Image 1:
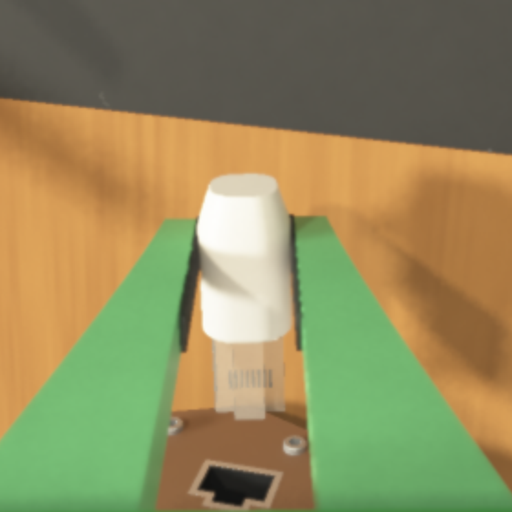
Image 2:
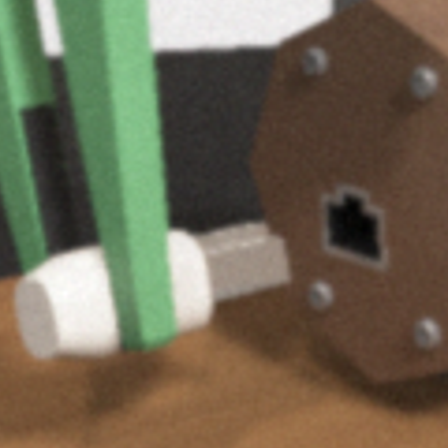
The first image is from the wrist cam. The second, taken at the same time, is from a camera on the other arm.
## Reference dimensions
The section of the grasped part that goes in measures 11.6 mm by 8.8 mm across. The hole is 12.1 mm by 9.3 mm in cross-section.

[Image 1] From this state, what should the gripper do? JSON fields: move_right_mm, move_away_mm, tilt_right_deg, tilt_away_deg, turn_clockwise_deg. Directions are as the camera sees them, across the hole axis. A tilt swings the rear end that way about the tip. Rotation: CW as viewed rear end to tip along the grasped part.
{"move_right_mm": -2.9, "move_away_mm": -1.0, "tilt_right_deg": 0, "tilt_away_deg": 0, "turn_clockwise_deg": 15}
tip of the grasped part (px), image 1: [250, 401]
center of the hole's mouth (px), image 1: [236, 483]
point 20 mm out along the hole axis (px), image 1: [232, 381]
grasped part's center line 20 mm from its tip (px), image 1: [246, 294]
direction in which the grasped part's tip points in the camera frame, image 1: [0.03, 0.96, 0.28]
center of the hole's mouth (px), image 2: [353, 231]
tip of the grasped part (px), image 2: [263, 259]
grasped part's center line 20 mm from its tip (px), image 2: [153, 288]
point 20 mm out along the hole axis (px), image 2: [249, 257]
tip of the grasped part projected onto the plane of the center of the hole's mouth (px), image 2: [342, 239]
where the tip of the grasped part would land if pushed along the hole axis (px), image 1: [253, 478]
